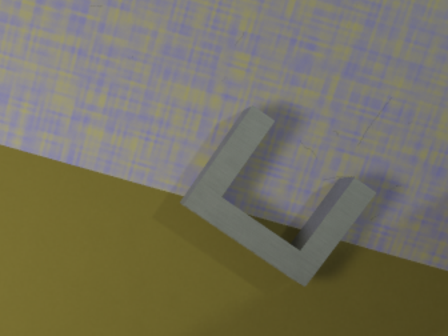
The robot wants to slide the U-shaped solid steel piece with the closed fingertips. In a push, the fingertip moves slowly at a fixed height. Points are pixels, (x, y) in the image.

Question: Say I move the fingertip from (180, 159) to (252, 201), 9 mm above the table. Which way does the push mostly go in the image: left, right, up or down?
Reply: right

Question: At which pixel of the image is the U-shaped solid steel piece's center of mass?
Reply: (266, 208)

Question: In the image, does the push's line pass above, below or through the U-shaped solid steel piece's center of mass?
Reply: Through it

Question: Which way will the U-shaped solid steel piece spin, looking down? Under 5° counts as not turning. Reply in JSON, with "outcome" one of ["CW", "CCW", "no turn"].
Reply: {"outcome": "no turn"}
